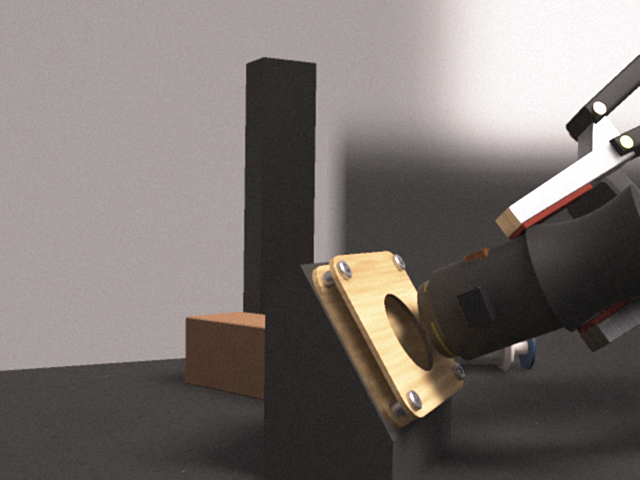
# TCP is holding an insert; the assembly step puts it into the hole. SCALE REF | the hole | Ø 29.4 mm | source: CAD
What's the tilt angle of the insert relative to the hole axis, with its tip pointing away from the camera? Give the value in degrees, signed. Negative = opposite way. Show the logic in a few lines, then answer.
If it were straight, the insert would be seen about 74° from end-on
It's seen about 70° from end-on
Its rear end leans 74 - 70 = 4° closer to the camera, so its tip points farther from the camera
Final answer: 4
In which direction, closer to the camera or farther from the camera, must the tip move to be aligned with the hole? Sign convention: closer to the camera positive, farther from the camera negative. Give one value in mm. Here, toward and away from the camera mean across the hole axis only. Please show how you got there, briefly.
Tip at (435, 321), hole at (409, 331)
Gap along the axis ≈ 6.4 mm
Pushed straight in, it lands at (420, 329)
Its miss has a component of 10.8 px farther from the camera
Scale that way ≈ 0.89 px/mm
Offset = 10.8 / 0.89 = 12.1 mm
Final answer: 12.1
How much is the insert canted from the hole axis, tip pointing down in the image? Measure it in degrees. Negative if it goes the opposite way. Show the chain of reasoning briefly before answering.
Tip at (435, 321)
50 mm back along its center line: (572, 270)
If it were straight, that would be at (564, 250)
The difference has a component of 20.8 px down in the image
At about 3.11 px/mm, that's 20.8 / 3.11 = 6.7 mm
Its rear end leans asin(6.7 / 50) = 8° that way, so its tip points up in the image
Final answer: -8
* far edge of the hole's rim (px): (420, 325)
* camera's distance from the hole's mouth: 29.4 cm
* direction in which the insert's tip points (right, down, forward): [-0.83, 0.37, 0.42]
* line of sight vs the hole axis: 72°
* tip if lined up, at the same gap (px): (424, 322)
